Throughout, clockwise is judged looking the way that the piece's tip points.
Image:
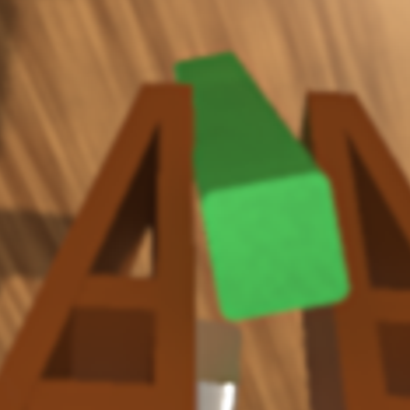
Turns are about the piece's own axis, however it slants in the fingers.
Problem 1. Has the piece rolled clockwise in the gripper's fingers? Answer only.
No
